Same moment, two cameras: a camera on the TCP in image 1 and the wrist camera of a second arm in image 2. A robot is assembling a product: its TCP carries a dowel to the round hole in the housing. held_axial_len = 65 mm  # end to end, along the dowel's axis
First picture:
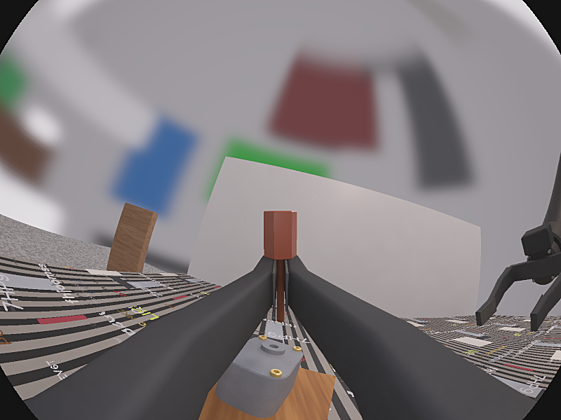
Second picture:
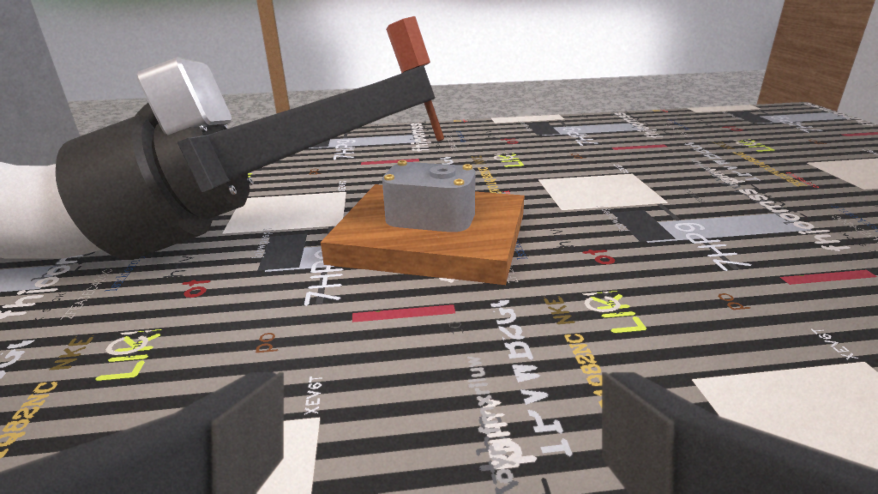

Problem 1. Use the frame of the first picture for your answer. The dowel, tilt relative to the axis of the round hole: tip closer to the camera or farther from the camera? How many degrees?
Farther, 18 degrees
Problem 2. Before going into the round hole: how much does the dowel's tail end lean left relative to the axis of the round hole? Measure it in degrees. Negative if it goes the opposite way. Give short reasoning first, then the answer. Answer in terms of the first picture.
Tip at (280, 321)
50 mm back along its center line: (280, 238)
If it were straight, that would be at (299, 241)
The difference has a component of 17.9 px left
At about 1.77 px/mm, that's 17.9 / 1.77 = 10.1 mm
Its tail end leans asin(10.1 / 50) = 12° that way, so its tip points right
Answer: +12
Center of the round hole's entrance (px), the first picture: (273, 346)
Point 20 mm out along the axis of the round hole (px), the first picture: (281, 316)
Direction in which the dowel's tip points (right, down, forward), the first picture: [0.00, 1.00, 0.00]
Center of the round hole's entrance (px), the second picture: (442, 169)
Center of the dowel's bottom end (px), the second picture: (441, 140)
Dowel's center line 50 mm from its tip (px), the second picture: (410, 50)
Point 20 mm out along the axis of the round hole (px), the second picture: (441, 135)
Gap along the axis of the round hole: 17.2 mm
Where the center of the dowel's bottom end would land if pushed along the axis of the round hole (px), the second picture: (441, 169)
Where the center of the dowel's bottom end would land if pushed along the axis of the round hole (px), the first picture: (273, 346)
